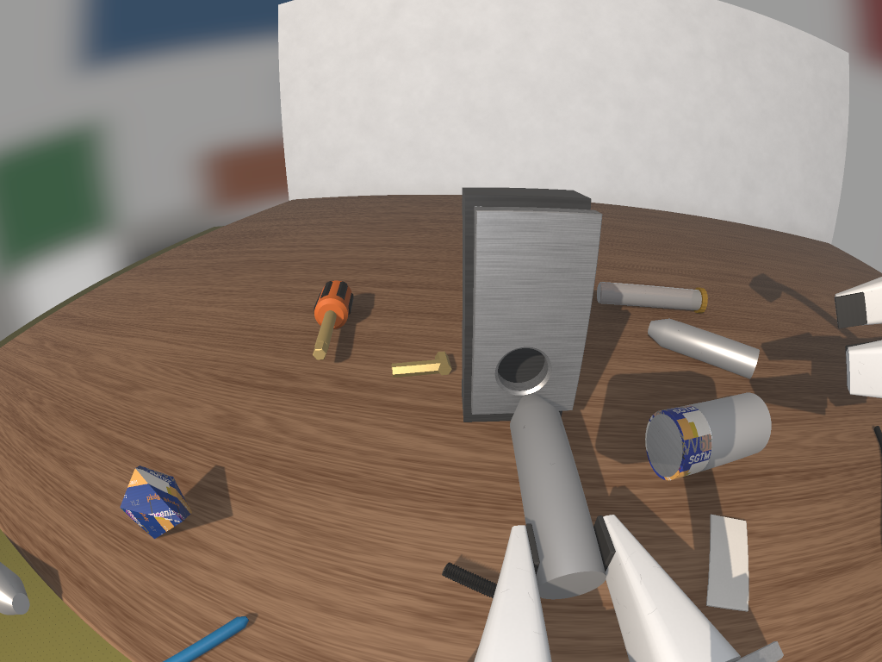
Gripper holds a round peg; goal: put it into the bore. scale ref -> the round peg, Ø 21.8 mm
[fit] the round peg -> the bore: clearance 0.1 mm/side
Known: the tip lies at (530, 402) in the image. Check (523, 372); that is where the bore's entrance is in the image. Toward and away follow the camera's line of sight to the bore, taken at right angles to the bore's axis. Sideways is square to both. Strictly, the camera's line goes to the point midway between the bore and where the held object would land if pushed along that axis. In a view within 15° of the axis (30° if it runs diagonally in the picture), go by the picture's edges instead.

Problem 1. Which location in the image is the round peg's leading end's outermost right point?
(541, 398)
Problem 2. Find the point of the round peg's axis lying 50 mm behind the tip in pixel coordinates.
(552, 494)
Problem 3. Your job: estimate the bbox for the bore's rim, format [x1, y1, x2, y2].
[498, 349, 548, 392]
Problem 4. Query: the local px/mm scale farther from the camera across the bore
1.9
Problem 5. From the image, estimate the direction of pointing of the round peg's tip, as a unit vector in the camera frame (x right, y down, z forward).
[0.01, -0.52, 0.85]
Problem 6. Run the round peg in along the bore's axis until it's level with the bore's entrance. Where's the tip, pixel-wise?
(529, 399)
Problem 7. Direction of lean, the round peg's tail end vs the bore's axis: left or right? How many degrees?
Left, 2°
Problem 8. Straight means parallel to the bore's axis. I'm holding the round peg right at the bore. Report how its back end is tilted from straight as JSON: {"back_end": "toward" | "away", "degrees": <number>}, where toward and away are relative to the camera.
{"back_end": "away", "degrees": 3}
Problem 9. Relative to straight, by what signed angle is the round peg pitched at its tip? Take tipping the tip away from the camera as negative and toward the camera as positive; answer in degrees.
+3°
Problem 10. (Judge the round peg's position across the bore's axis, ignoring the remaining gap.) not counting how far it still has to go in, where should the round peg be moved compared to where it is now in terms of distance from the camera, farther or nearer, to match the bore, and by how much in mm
nearer, 15.5 mm
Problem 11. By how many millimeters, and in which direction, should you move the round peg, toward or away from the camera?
15.5 mm toward the camera
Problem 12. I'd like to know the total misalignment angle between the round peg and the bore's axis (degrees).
4°
